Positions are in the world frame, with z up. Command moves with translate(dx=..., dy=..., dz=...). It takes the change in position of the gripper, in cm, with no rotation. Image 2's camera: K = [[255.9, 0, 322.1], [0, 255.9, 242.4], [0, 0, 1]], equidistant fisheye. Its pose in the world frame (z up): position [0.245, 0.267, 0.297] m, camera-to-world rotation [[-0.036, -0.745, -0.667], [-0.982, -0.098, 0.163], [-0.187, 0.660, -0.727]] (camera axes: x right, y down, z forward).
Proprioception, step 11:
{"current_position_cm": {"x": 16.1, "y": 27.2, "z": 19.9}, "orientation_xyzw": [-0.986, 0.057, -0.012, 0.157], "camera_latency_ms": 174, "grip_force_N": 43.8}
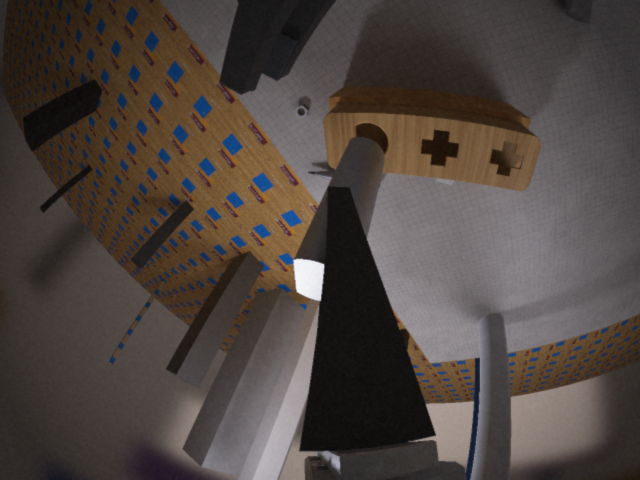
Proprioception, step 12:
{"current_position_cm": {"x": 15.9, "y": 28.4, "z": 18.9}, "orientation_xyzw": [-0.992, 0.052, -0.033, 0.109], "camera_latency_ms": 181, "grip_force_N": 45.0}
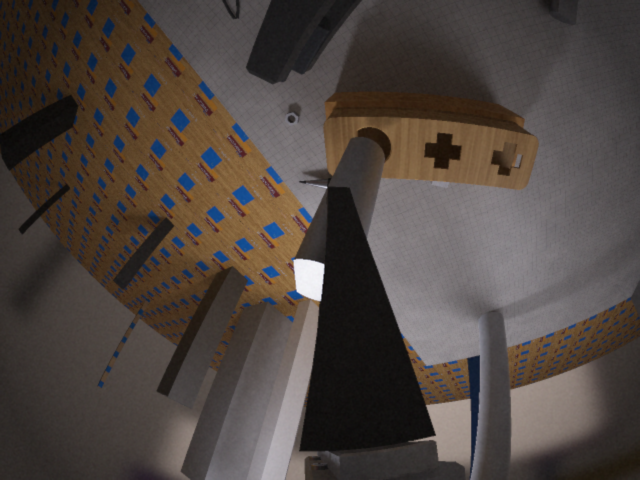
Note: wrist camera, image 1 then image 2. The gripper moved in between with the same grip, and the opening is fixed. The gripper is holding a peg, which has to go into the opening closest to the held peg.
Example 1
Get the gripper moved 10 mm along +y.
translate(dx=0.0, dy=1.0, dz=0.0)
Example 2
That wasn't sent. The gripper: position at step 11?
{"x": 16.1, "y": 27.2, "z": 19.9}
